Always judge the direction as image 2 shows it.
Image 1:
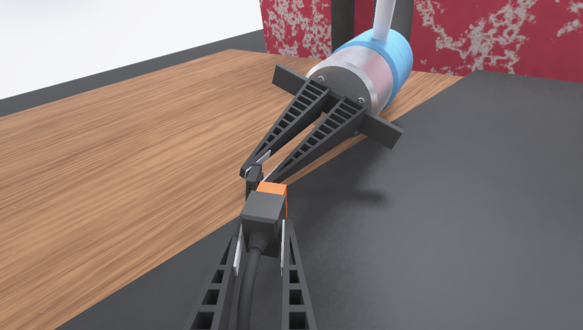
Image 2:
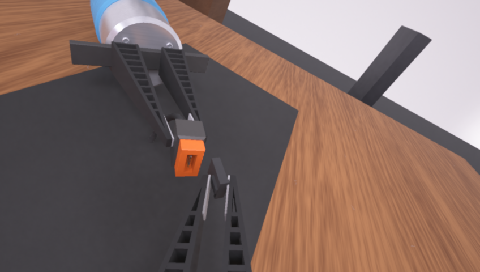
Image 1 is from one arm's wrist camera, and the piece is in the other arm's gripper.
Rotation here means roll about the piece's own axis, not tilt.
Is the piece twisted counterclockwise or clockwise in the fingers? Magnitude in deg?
clockwise, 16°
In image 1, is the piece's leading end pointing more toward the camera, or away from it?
toward
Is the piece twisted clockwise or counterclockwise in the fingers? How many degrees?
clockwise, 16°
